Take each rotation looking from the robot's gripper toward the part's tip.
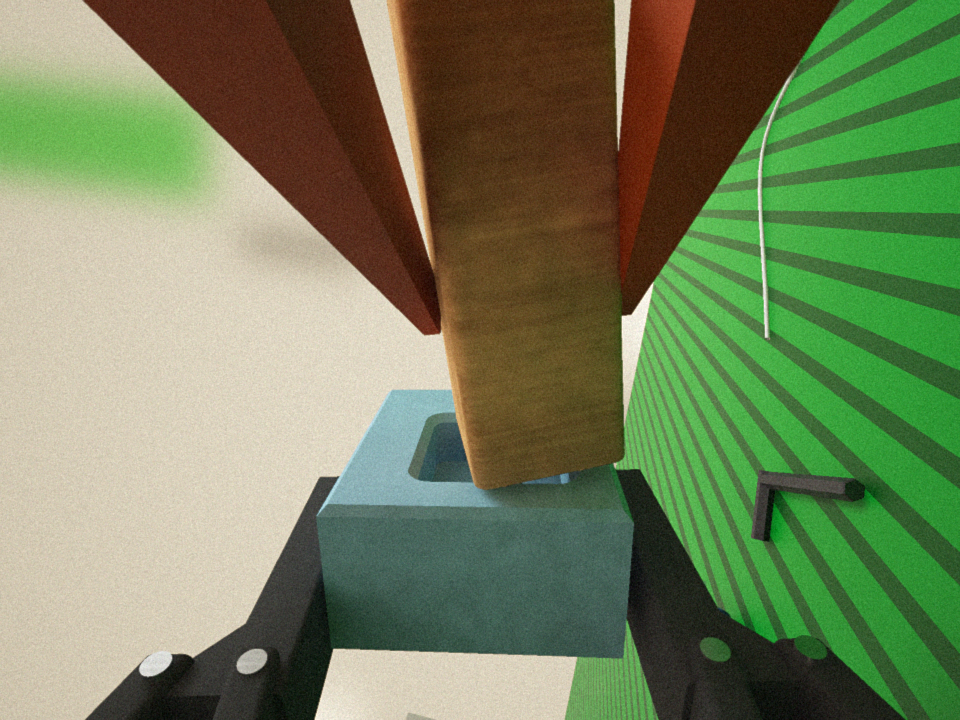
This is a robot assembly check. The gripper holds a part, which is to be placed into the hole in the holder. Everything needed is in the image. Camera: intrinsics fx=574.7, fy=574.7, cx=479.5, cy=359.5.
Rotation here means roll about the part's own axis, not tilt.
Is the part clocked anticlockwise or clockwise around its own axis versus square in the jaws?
Anticlockwise
